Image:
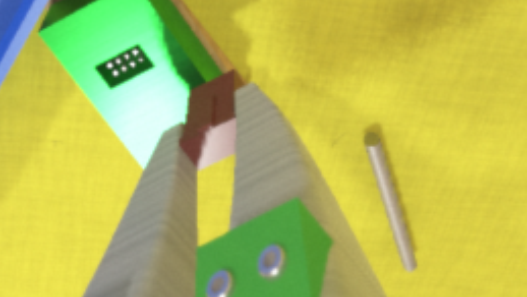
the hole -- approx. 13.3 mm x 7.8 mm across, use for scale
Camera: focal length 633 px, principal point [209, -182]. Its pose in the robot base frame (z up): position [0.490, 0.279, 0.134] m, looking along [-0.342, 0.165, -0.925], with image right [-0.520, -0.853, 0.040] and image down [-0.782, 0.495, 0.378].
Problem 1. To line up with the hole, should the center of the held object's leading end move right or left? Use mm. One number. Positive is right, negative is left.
-23

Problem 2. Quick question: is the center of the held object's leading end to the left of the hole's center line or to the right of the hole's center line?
Right

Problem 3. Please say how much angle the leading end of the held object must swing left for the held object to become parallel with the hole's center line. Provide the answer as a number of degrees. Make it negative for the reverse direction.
1

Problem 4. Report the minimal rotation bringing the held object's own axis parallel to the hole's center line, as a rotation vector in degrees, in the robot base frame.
[1, -1, 0]

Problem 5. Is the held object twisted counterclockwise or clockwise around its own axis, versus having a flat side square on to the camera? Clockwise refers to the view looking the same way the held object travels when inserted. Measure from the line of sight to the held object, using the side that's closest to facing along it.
Counterclockwise

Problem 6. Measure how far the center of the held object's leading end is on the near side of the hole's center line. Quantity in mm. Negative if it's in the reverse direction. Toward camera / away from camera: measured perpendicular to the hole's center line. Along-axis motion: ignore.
-4

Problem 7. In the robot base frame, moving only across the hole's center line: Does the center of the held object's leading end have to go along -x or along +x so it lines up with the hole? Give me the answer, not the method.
+x

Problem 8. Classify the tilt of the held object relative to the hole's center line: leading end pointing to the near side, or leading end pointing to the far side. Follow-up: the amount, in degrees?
0 degrees

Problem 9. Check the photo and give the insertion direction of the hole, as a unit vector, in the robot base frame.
[-0.12, 0.00, -0.99]
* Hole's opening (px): [124, 66]
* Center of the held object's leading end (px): [219, 90]
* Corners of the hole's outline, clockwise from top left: [92, 66], [138, 42], [156, 66], [110, 90]
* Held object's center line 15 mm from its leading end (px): [216, 137]
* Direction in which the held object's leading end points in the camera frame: [0.05, -0.28, 0.96]

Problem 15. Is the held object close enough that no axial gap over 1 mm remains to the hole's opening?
Yes
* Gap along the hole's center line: 0 mm
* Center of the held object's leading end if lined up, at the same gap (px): [124, 67]
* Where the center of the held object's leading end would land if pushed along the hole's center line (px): [219, 89]
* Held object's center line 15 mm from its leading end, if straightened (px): [218, 137]
